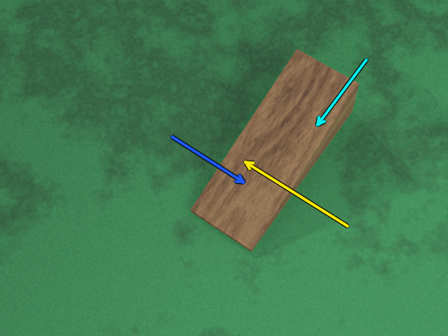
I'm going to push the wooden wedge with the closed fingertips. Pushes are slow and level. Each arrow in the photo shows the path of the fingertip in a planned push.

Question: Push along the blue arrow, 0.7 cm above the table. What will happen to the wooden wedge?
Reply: It slides, and turns counterclockwise by about 20° (seen from above).

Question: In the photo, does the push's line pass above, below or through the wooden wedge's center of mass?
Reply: Below it

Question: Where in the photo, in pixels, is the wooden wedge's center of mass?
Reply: (289, 132)

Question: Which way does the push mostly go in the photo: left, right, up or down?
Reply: right
